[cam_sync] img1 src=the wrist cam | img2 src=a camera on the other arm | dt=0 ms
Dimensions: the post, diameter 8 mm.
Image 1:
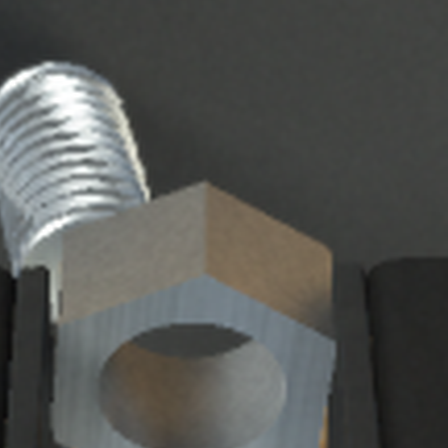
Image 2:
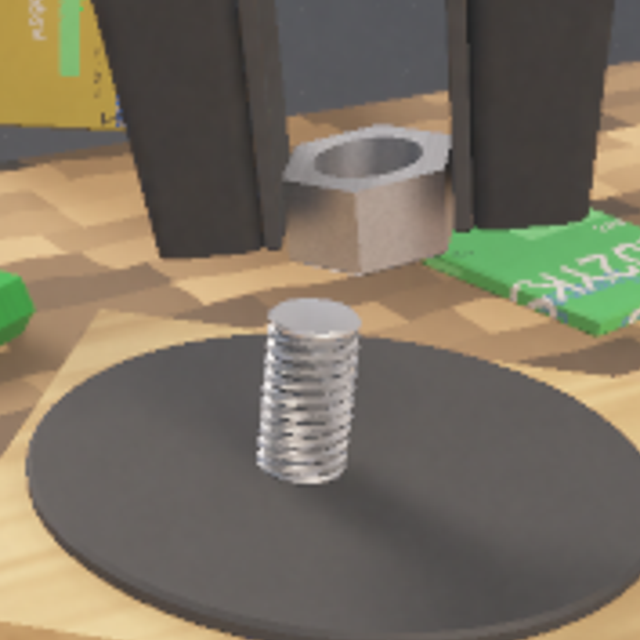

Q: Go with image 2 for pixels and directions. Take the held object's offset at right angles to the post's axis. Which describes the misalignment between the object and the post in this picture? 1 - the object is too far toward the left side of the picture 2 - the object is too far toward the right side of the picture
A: 2
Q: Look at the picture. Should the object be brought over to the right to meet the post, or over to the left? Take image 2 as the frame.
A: left
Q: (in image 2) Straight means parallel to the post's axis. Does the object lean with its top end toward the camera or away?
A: toward
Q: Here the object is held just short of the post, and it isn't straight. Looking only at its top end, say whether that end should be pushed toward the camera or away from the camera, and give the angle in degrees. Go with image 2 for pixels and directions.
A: Away from the camera, 2°
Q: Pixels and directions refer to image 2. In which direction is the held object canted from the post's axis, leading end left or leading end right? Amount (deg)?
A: right, 10 degrees
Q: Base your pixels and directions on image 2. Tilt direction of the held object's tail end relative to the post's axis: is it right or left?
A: left
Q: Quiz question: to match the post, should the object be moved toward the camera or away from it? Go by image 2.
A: Toward it
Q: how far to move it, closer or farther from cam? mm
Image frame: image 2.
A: closer, 2.7 mm
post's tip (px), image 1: x=91, y=272
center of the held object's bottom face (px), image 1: x=190, y=293
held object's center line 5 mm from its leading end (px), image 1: x=191, y=364
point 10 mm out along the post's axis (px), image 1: x=123, y=404
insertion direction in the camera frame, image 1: [-0.17, -0.61, 0.78]
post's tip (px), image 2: x=315, y=315
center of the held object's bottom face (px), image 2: x=373, y=240
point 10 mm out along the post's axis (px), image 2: x=327, y=194
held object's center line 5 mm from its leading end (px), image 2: x=369, y=179
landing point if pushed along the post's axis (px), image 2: x=365, y=307
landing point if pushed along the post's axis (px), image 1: x=169, y=221
